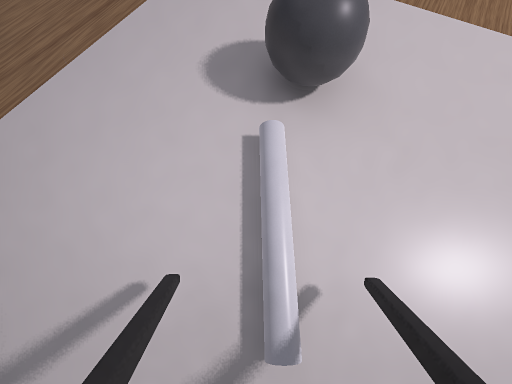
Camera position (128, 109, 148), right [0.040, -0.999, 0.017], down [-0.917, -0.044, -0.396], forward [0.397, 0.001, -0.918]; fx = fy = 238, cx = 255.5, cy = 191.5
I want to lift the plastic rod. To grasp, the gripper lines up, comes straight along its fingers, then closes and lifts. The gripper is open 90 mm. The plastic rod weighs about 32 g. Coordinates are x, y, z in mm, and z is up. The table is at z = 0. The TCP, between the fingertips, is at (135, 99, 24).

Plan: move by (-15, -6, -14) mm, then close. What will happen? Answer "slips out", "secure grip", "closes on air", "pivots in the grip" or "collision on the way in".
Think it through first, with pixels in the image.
Open fingertips: (193, 311) and (367, 314)
Their height above the table: 10 mm
Way in: clear.
The fingers overlap it by 11 mm from their tips.
Width at the pads: 17 mm
Once gripped, the pads press on it about 5° from head-on.
Weight: about 32 g
Center of mass: (276, 222)
The pads can hold that.
Answer: secure grip

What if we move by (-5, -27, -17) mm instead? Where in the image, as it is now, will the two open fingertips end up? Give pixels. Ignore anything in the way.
(236, 292) and (400, 295)

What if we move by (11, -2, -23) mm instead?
(197, 260) and (347, 263)

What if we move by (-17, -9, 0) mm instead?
(194, 317) and (389, 321)

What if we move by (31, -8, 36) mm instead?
(188, 192) and (411, 196)

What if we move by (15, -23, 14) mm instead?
(227, 244) and (423, 248)

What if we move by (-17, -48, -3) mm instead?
(277, 322) and (467, 325)

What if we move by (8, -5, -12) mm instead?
(198, 265) and (362, 268)
